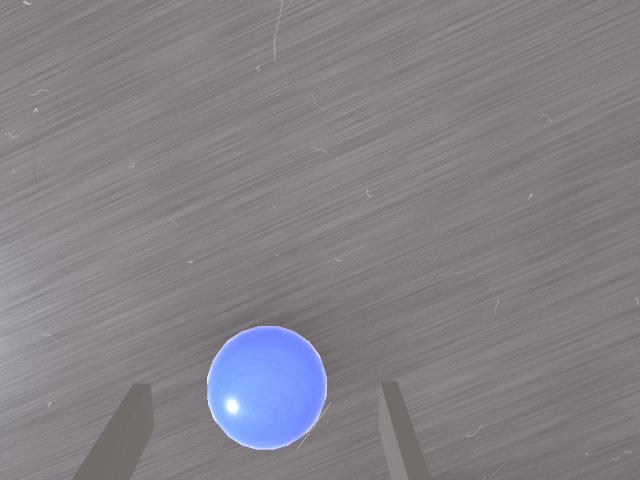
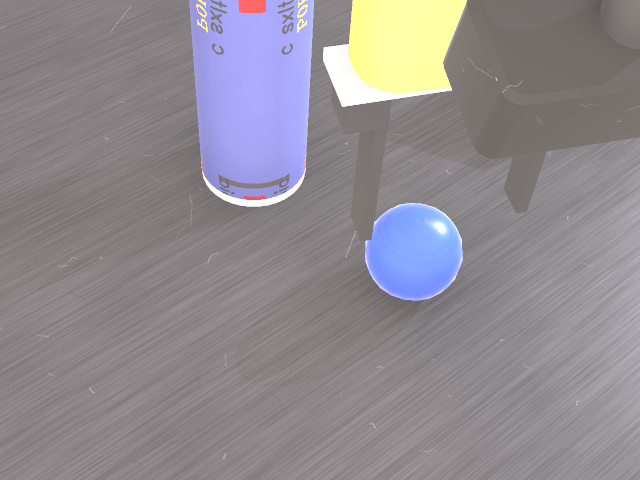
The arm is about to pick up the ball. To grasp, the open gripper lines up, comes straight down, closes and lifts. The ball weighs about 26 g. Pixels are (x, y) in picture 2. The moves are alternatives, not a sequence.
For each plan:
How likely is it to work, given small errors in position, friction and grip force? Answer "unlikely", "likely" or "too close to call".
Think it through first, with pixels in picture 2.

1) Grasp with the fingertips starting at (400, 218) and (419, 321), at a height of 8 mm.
Way in: clear.
The fingers overlap it by 36 mm from their tips.
Width at the pads: 43 mm
Once gripped, the pads press on it head-on.
Weight: about 26 g
Center of mass: (413, 251), 1 mm horizontally from the middle of where it's gripped
The pads can hold that.
Answer: likely

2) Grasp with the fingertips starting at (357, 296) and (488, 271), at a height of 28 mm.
Way in: clear.
The fingers overlap it by 10 mm from their tips.
They meet a corner or a slope.
That's too steep for friction to hold.
Answer: unlikely

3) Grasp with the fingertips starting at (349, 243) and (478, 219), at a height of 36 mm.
Way in: clear.
The fingers overlap it by 7 mm from their tips.
They meet a corner or a slope.
That's too steep for friction to hold.
Answer: unlikely

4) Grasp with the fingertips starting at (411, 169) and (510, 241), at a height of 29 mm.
Way in: clear.
Between the pads: nothing. They close 4 mm to the side of it.
Answer: unlikely

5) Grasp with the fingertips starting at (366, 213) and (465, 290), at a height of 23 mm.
Way in: clear.
The fingers overlap it by 21 mm from their tips.
Width at the pads: 43 mm
Once gripped, the pads press on it about 10° from head-on.
Weight: about 26 g
Center of mass: (413, 251), 0 mm horizontally from the middle of where it's gripped
The pads can hold that.
Answer: likely
